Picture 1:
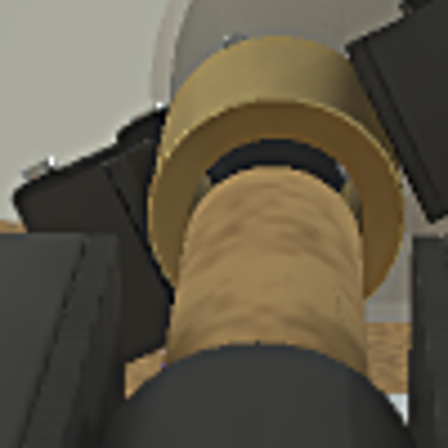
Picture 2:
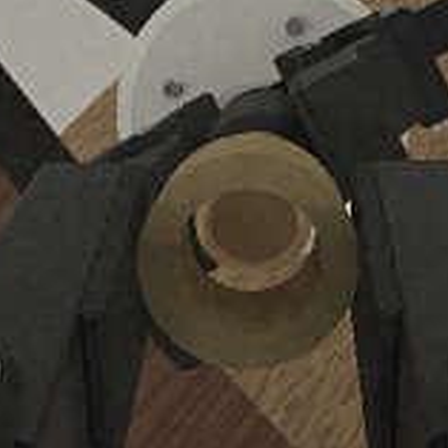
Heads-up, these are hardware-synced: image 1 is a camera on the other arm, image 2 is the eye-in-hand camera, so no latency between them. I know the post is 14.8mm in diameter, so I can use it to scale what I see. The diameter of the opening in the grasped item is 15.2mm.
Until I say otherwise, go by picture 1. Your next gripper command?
It's lined up and straight, so guide it straight on.
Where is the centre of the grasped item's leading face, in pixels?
(276,220)
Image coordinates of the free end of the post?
(273,240)
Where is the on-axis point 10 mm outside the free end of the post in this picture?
(275,198)
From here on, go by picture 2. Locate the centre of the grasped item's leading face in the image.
(251,228)
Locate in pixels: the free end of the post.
(253,220)
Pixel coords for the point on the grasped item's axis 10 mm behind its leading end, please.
(250,245)
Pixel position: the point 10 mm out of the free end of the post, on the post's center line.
(251,236)
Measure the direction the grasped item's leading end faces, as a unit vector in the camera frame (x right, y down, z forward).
[-0.04, -0.14, 0.99]
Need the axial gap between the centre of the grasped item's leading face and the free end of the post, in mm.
5 mm
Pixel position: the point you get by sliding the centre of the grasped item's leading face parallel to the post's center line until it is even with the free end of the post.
(252,221)
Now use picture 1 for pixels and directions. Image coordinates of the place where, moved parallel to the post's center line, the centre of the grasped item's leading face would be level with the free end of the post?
(275,240)
